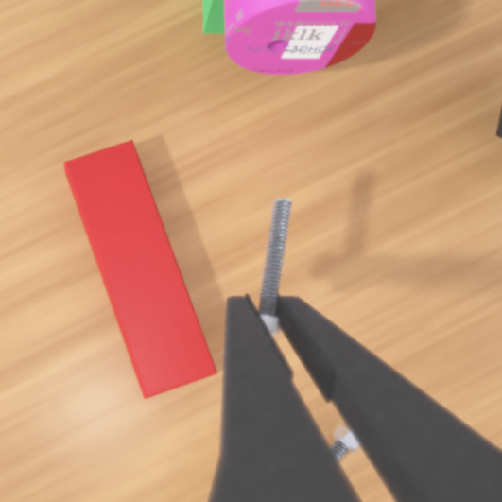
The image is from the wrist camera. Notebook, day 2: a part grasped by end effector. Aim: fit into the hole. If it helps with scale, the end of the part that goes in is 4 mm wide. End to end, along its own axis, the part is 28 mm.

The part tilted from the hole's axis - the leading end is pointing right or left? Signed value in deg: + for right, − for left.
10
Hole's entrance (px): [278, 45]
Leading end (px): [283, 200]
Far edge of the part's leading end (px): [283, 203]
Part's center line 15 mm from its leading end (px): [272, 269]
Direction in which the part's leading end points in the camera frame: [0.18, -0.98, 0.12]
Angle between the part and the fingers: 62 deg
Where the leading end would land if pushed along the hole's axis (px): [277, 45]
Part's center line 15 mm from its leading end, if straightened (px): [285, 270]
